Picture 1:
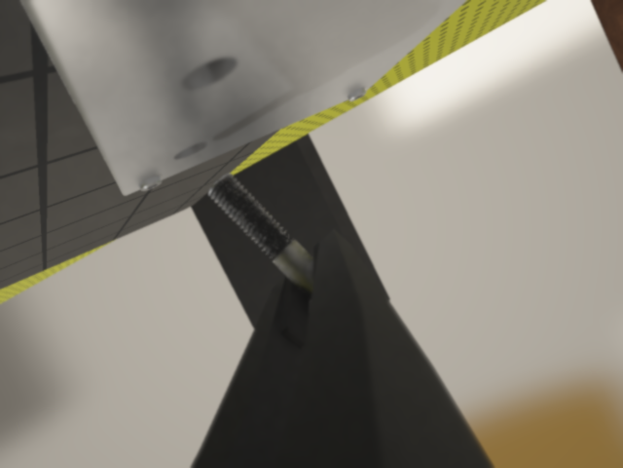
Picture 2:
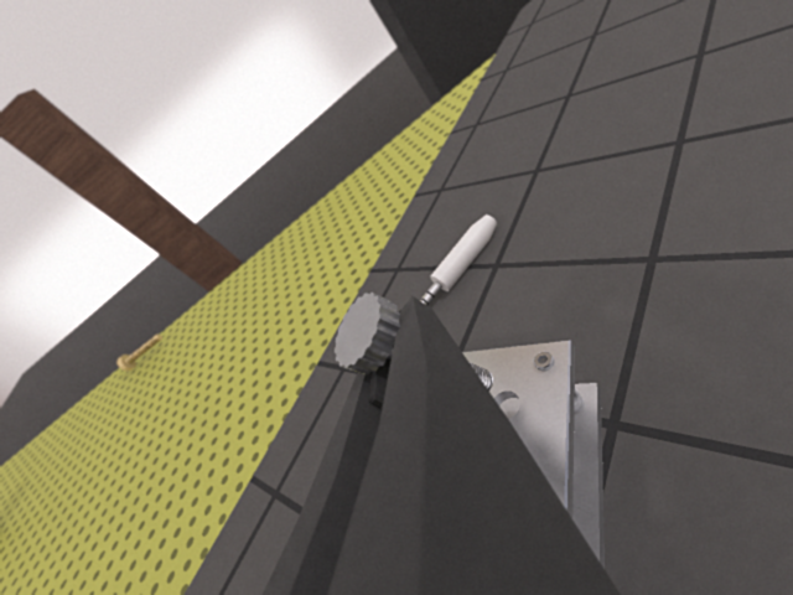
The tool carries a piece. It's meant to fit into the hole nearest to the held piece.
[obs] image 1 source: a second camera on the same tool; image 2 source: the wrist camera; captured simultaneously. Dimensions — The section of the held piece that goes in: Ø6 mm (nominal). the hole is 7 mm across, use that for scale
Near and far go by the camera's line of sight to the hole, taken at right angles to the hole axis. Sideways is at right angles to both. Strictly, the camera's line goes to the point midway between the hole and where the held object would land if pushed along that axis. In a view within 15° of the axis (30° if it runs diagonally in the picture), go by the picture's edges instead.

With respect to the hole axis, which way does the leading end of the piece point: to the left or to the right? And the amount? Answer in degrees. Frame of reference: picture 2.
Right, 18°

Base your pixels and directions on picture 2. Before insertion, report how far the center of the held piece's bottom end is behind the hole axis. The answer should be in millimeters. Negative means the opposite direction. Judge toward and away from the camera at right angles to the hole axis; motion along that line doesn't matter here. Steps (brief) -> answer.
Picture 2: leading end at [483, 382], hole at [505, 404]
Picture 1: leading end at [219, 183], hole at [191, 150]
Let g be the gap along the axis, d the offset away from picture 2's camera, and s the offset to the right in picture 2
s ≈ -0.2 mm
In picture 2 it looks 6.3 mm out along the axis: 0.57 g + 0.82 d = 6.3
In picture 1 it looks 7.5 mm out along the axis: 0.98 g + 0.17 d + 0.12 s = 7.5
Solving: g = 7.2 mm, d = 2.7 mm
Answer: +2.7
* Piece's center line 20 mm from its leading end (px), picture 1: [294, 261]
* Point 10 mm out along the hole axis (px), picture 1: [217, 200]
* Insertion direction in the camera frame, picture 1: [-0.45, -0.89, -0.06]
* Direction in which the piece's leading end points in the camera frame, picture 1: [-0.70, -0.72, 0.02]
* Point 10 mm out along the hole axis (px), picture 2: [485, 383]
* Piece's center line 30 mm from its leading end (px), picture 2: [373, 336]
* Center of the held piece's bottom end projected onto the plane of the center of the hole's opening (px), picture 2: [497, 397]
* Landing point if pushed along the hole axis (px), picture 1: [201, 148]
